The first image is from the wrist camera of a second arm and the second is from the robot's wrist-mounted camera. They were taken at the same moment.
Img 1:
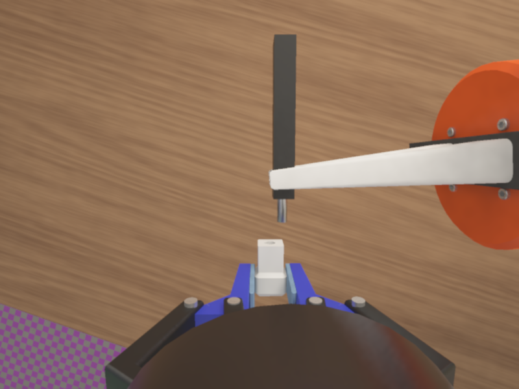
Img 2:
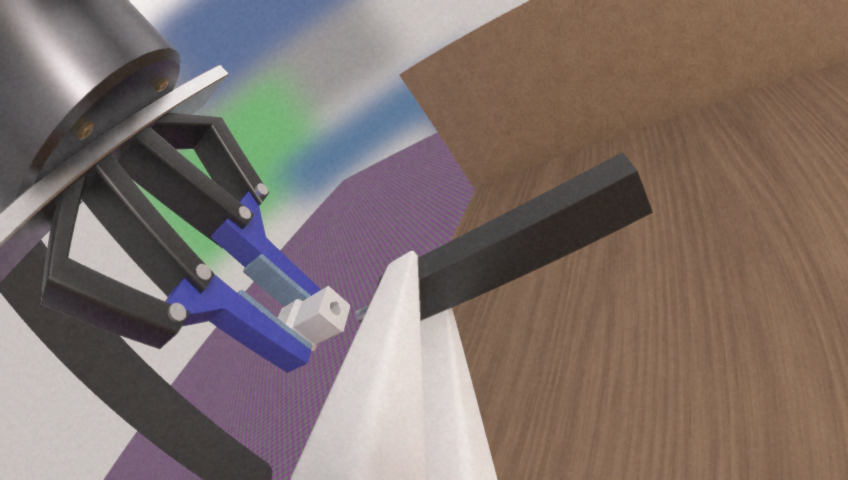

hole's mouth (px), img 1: (270, 242)
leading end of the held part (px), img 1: (282, 221)
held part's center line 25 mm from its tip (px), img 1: (283, 168)
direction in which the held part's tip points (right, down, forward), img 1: [0.00, 0.99, 0.11]
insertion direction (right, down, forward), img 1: [0.00, 0.99, 0.15]
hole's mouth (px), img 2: (335, 308)
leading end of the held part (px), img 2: (359, 316)
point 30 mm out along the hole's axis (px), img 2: (412, 266)
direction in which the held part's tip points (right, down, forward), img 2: [-0.81, 0.43, 0.39]
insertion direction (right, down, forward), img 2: [-0.79, 0.46, 0.41]
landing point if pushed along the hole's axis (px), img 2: (337, 328)
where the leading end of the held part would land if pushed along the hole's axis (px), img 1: (282, 241)

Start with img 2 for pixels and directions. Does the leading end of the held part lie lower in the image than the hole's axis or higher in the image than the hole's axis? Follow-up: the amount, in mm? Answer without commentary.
5.5 mm lower

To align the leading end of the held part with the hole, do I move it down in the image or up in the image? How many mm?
5.5 mm up

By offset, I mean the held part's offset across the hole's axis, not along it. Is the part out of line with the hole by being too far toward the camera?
Yes

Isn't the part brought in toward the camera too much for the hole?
Yes

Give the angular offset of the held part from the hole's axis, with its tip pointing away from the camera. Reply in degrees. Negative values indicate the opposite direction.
-1

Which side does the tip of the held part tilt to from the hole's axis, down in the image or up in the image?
up

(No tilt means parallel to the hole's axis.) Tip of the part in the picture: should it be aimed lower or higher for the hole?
lower

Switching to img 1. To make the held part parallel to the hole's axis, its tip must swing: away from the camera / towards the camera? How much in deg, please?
2° away
